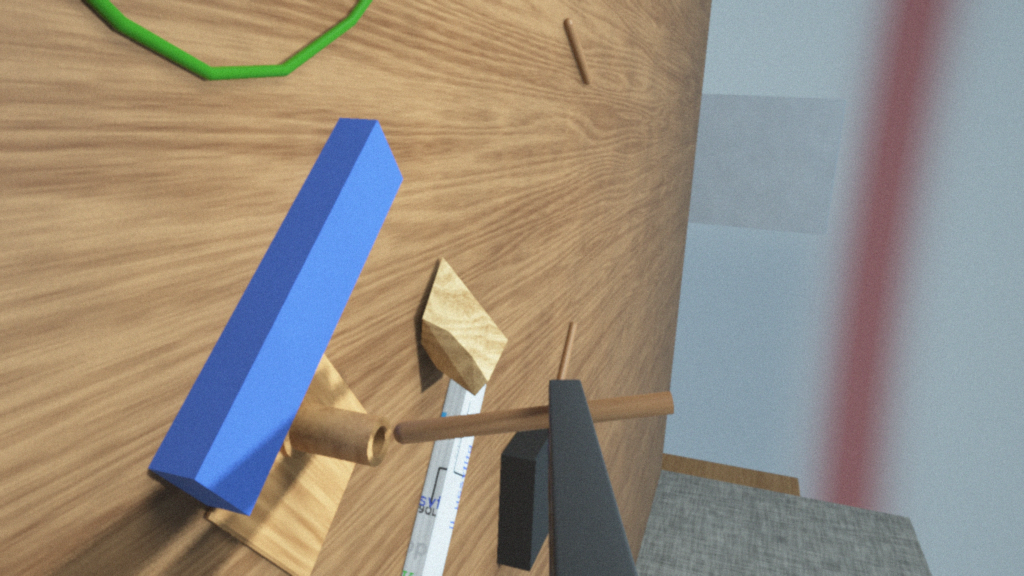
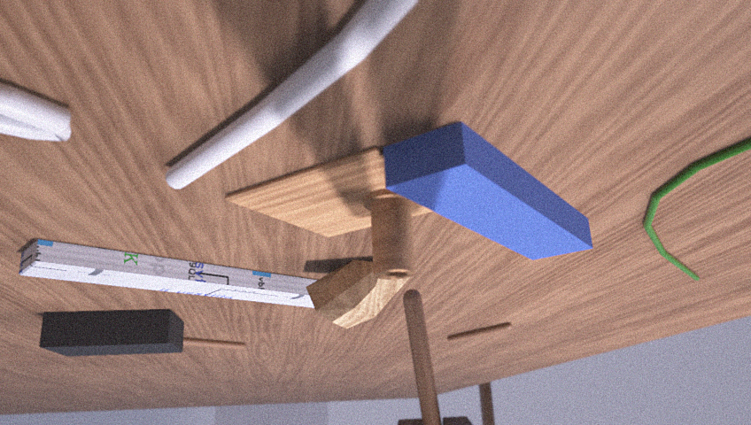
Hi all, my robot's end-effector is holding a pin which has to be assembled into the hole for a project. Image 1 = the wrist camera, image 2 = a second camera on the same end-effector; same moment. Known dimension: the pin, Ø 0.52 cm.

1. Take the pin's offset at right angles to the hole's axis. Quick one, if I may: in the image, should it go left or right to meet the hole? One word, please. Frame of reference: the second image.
left
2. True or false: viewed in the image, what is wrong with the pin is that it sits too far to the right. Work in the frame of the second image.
True
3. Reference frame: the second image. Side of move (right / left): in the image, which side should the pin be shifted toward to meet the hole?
Left
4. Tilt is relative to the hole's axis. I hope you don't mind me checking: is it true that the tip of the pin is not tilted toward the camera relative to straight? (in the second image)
No
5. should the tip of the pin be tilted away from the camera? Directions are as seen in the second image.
yes
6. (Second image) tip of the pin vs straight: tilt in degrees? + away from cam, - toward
-21°
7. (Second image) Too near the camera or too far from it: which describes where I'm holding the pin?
Too near the camera.
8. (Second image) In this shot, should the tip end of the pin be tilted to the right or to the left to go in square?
It should be tilted to the right.
